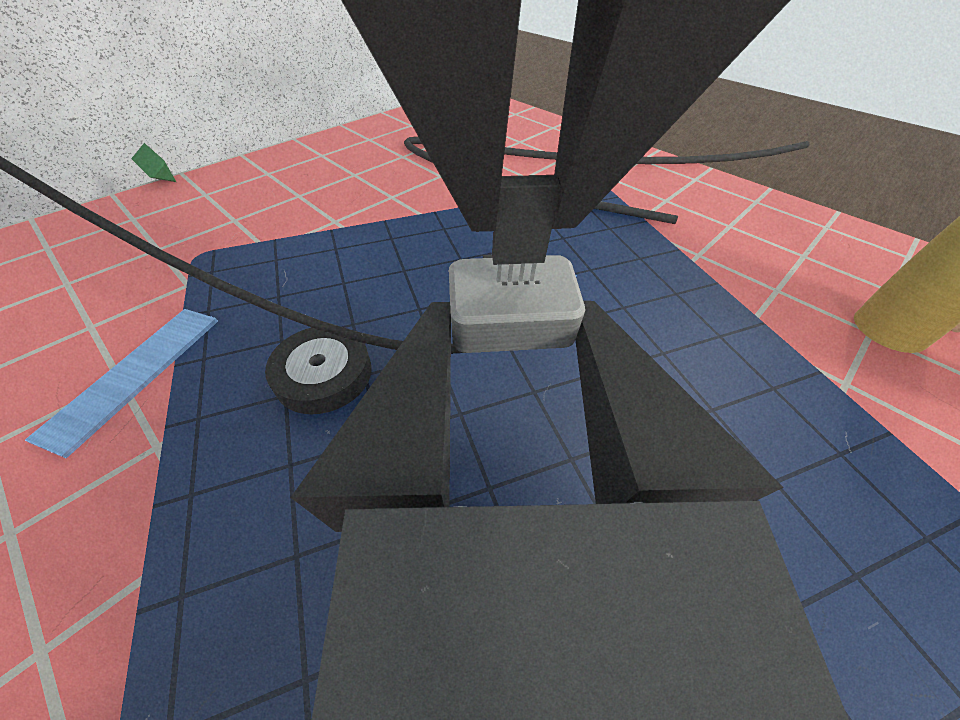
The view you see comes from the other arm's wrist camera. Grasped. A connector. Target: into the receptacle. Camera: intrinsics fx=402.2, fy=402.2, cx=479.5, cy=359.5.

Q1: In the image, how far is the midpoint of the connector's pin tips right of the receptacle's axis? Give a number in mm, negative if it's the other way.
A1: -1.9
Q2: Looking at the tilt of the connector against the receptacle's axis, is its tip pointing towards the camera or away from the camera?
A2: Away
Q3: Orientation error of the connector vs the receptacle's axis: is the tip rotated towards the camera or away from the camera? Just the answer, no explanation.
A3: Away
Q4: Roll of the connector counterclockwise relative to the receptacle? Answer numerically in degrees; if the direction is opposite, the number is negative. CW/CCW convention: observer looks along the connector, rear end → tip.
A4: 0.0
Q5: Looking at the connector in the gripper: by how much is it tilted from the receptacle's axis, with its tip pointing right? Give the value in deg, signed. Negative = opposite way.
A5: -1.0
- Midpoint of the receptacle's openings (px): [520, 282]
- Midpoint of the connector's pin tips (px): [515, 280]
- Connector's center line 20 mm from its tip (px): [521, 229]
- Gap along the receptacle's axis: 1.3 mm
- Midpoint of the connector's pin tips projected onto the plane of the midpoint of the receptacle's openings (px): [514, 283]
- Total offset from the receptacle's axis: 2.0 mm
